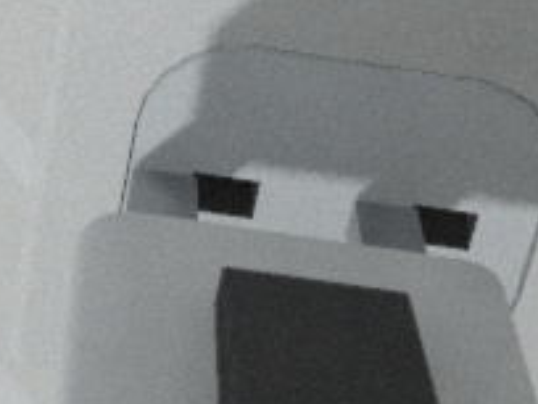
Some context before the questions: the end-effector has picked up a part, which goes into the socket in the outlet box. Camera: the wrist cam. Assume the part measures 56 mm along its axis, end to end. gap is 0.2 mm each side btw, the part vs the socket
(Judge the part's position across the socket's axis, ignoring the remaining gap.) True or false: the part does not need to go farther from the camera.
False

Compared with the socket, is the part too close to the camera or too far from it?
Too close

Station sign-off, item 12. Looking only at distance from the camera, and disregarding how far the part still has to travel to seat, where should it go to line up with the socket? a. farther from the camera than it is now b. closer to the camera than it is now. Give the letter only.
a

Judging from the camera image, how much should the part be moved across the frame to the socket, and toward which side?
5.9 mm toward the right

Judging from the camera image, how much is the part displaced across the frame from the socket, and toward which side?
5.9 mm toward the left
